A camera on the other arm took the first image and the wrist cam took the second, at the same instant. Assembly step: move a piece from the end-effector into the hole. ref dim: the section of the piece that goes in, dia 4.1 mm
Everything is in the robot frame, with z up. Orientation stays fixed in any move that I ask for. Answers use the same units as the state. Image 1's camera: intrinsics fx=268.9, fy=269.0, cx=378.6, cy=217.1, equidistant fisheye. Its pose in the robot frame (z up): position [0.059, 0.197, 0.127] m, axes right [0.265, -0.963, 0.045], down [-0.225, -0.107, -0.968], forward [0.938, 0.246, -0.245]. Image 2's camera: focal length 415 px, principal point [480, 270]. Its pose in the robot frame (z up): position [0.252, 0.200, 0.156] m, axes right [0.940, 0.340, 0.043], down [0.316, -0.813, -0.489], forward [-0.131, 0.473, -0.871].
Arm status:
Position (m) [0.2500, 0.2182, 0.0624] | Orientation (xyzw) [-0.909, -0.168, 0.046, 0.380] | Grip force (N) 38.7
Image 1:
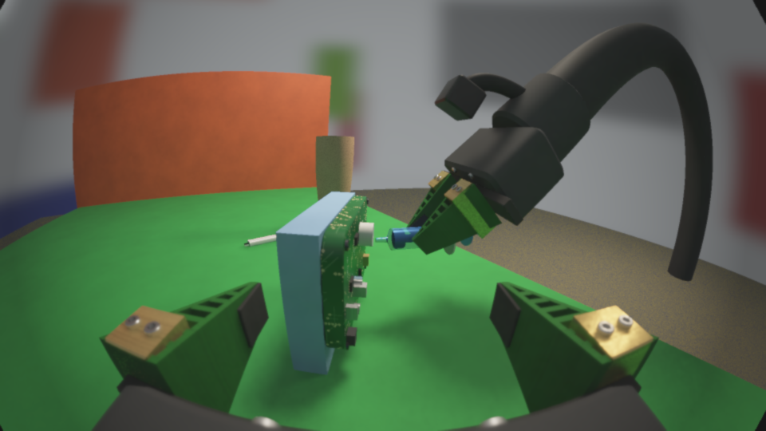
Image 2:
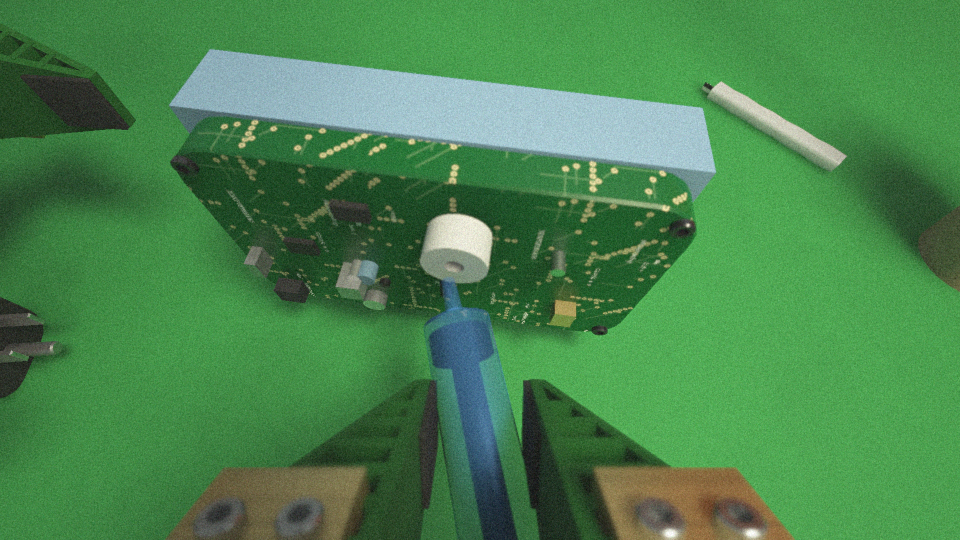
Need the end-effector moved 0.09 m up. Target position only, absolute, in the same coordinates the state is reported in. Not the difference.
[0.2500, 0.2182, 0.1524]
